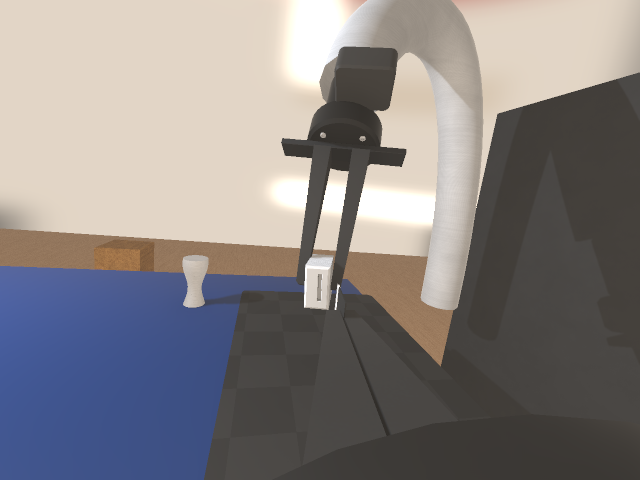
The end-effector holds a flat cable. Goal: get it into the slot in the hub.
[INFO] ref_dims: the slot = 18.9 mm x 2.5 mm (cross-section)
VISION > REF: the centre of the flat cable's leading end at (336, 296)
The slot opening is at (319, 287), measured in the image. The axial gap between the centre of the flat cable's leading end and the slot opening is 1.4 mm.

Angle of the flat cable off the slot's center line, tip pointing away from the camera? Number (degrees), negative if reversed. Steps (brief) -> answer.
Tip at (336, 296)
30 mm back along its center line: (340, 309)
If it were straight, that would be at (334, 316)
The difference has a component of 7.5 px closer to the camera
At about 1.71 px/mm, that's 7.5 / 1.71 = 4.4 mm
Its tail end leans asin(4.4 / 30) = 8° that way, so its tip points farther from the camera
Final answer: 8

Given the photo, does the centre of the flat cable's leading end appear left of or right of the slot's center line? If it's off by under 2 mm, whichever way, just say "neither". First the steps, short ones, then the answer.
Tip at (336, 296), slot at (319, 287)
Gap along the axis ≈ 1.4 mm
Pushed straight in, it lands at (336, 296)
Its miss has a component of 18.7 px right
Scale that way ≈ 1.5 px/mm
Offset = 18.7 / 1.5 = 12.5 mm
Final answer: Right

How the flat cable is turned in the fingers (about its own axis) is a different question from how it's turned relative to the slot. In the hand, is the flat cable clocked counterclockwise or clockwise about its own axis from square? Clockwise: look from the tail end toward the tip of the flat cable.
Clockwise

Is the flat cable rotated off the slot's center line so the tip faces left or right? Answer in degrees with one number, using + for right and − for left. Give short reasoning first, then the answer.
Tip at (336, 296)
30 mm back along its center line: (340, 309)
If it were straight, that would be at (334, 316)
The difference has a component of 4.8 px right
At about 1.83 px/mm, that's 4.8 / 1.83 = 2.6 mm
Its tail end leans asin(2.6 / 30) = 5° that way, so its tip points left
Final answer: -5

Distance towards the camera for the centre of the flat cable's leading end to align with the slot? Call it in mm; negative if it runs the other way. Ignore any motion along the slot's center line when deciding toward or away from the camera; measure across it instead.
2.7

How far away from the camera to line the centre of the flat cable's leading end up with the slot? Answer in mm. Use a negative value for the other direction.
-2.7

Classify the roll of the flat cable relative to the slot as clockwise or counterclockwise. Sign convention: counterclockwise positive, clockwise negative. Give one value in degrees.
-3

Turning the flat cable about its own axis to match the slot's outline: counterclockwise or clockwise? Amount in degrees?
Counterclockwise, 3 deg

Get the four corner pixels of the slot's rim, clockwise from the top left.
(318, 274), (321, 274), (320, 301), (317, 301)

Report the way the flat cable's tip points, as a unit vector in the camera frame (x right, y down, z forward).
[-0.01, -0.03, 1.00]
